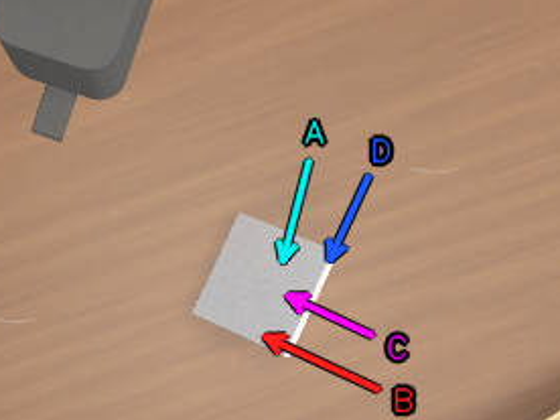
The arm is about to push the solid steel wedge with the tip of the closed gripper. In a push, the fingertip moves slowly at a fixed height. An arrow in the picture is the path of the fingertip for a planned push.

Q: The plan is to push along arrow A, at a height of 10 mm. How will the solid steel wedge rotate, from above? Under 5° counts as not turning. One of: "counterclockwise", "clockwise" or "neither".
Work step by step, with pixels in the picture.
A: The push goes from [308, 161] to [282, 260].
In the picture, it goes mostly down.
The center of mass is at [274, 289].
The push's line passes through the center of mass.
Pushing down, through the center of mass, slides it with almost no turn.
Answer: neither
